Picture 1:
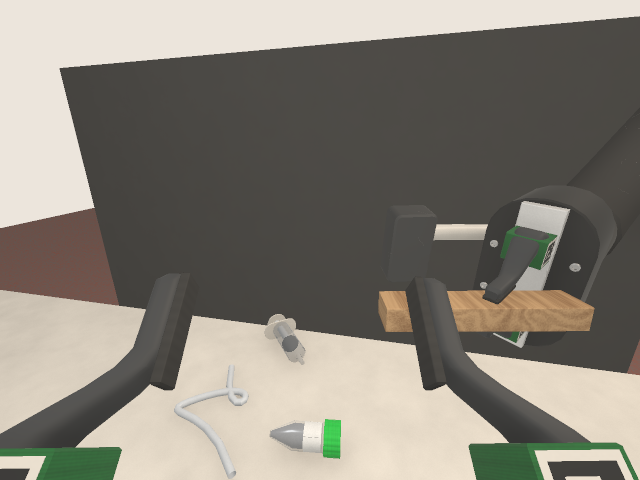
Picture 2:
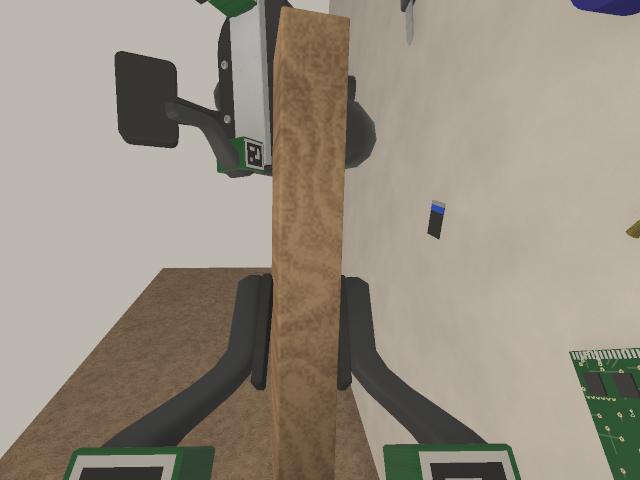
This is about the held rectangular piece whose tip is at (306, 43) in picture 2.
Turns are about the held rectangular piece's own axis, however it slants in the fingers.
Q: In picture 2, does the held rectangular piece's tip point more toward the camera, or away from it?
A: away
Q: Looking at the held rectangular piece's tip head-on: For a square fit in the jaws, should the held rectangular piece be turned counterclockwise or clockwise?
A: clockwise
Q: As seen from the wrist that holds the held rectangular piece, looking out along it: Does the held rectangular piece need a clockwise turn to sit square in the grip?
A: no
